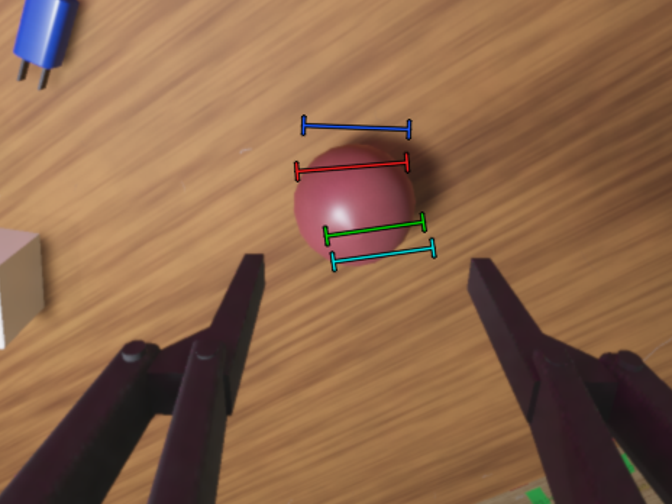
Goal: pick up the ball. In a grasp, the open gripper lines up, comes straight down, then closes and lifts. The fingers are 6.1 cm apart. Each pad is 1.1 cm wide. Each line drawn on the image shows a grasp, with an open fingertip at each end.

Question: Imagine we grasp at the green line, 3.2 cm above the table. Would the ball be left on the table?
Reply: Yes.
